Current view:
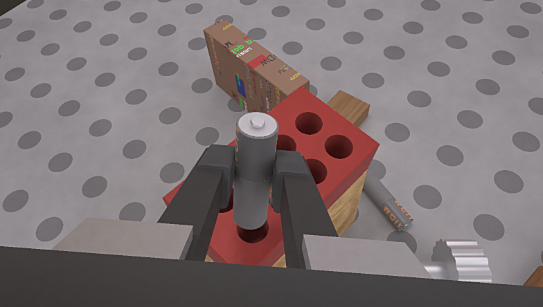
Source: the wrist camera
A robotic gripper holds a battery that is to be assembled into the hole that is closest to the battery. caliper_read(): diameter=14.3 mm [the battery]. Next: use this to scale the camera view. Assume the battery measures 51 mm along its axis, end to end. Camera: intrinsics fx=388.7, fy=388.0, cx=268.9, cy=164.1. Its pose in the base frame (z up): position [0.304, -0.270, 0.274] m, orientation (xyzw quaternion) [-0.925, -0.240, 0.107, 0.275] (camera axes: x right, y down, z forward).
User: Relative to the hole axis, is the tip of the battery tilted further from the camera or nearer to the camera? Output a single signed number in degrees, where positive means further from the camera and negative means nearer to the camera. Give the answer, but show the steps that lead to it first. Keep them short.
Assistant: Tip at [249, 216]
50 mm back along its center line: [257, 124]
If it were straight, that would be at [245, 156]
The difference has a component of 35.0 px further from the camera
At about 2.6 px/mm, that's 35.0 / 2.6 = 13.5 mm
Its back end leans asin(13.5 / 50) = 16° that way, so its tip points nearer to the camera
Answer: -16
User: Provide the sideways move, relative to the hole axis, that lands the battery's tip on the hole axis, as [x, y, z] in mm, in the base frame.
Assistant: [-0.9, 3.1, 0.2]
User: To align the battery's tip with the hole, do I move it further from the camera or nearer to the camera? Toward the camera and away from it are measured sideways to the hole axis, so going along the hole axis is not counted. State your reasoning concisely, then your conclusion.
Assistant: Tip at [249, 216], hole at [252, 227]
Gap along the axis ≈ 22.6 mm
Pushed straight in, it lands at [250, 233]
Its miss has a component of 6.2 px nearer to the camera
Scale that way ≈ 2.0 px/mm
Offset = 6.2 / 2.0 = 3.1 mm
Answer: Further
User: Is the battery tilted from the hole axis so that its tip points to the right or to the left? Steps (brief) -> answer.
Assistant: Tip at [249, 216]
50 mm back along its center line: [257, 124]
If it were straight, that would be at [245, 156]
The difference has a component of 14.1 px to the right
At about 3.1 px/mm, that's 14.1 / 3.1 = 4.5 mm
Its back end leans asin(4.5 / 50) = 5° that way, so its tip points to the left
Answer: Left
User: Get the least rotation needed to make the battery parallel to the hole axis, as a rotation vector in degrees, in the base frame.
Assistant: [16, 5, -2]
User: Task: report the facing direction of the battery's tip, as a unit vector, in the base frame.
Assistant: [-0.03, -0.24, -0.97]
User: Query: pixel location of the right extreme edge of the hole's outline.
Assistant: [268, 226]
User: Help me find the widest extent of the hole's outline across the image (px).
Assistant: 32 px
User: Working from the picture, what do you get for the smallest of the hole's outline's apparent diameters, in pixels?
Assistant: 30 px
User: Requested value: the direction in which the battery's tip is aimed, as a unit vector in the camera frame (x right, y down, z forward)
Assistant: [-0.09, 0.71, 0.70]
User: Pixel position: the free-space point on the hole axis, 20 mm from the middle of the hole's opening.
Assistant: [251, 211]
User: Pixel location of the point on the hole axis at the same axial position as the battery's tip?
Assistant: [251, 209]
